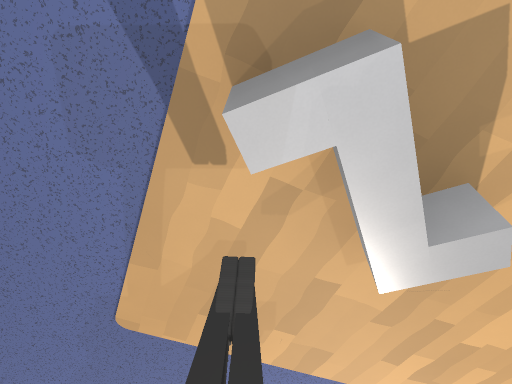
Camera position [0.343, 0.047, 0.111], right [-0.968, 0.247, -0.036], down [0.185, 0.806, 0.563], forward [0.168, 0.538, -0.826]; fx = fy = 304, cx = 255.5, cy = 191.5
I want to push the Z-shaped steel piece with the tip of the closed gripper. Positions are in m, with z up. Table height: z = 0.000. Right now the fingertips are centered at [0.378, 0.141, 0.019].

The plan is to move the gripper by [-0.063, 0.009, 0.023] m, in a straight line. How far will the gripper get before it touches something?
All the way
